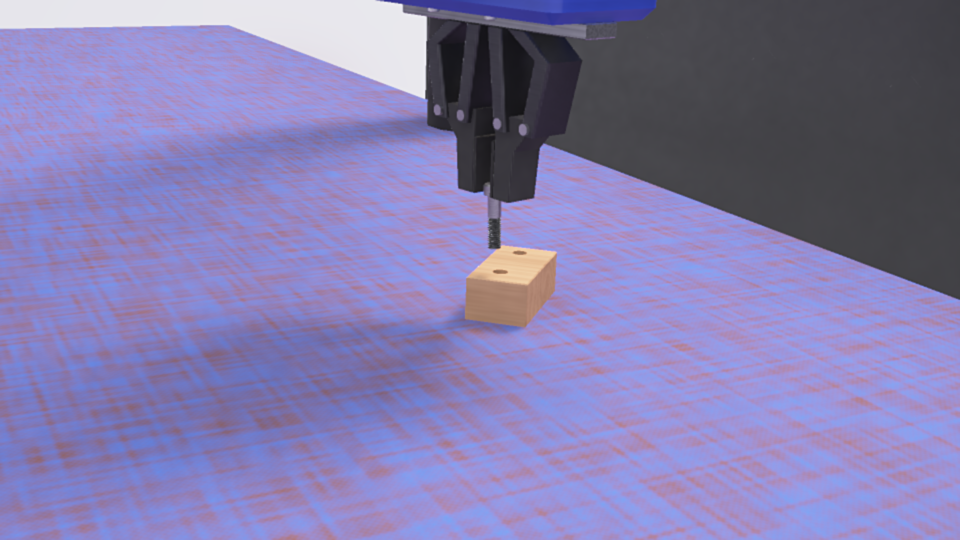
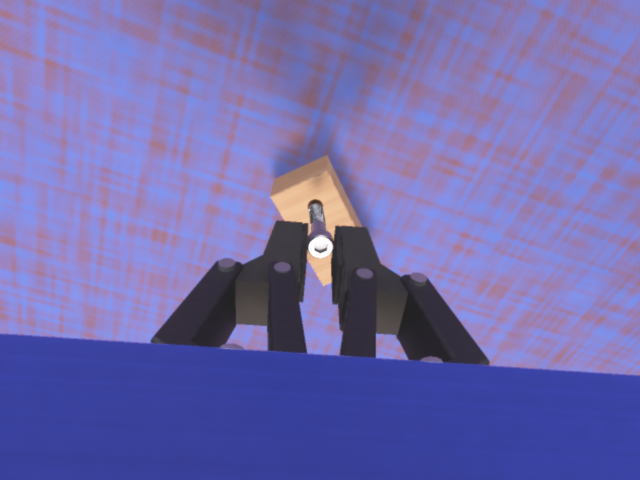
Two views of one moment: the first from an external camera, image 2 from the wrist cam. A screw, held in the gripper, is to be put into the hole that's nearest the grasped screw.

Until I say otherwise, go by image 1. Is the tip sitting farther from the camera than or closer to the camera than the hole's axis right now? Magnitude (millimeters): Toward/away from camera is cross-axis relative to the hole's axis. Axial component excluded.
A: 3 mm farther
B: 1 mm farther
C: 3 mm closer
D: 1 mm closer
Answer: C
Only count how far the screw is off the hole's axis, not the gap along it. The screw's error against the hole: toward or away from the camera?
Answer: Toward
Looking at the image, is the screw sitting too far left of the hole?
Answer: Yes
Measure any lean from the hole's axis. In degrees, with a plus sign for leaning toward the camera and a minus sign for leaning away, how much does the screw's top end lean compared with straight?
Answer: -3°
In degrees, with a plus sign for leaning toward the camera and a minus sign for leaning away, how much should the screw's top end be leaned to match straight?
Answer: +3°
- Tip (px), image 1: (494, 248)
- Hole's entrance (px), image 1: (500, 271)
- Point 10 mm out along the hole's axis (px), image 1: (501, 249)
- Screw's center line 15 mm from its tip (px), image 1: (494, 213)
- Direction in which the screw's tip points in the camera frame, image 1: [0.00, 0.97, 0.25]
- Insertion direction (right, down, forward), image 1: [-0.03, 0.95, 0.30]
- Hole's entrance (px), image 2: (315, 206)
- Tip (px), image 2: (316, 209)
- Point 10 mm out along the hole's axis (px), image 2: (315, 217)
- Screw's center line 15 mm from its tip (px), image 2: (318, 228)
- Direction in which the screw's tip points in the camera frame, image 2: [-0.07, -0.52, 0.85]
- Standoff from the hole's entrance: 11 mm
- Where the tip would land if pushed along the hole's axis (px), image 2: (316, 197)
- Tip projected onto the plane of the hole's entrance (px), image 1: (493, 273)
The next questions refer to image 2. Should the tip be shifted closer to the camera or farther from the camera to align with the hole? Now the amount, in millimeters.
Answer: 4 mm farther
